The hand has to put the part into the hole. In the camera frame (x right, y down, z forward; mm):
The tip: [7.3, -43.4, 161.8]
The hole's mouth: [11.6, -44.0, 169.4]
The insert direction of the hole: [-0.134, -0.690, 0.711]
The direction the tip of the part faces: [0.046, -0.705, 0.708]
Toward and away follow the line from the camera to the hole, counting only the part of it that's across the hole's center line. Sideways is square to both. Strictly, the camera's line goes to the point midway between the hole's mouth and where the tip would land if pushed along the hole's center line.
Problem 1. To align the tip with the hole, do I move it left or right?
Right

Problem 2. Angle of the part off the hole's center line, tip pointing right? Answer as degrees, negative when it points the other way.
10

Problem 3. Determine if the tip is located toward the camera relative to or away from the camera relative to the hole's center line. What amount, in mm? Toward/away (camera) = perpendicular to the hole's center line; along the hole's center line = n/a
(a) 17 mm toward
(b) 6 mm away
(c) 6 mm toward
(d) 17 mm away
c
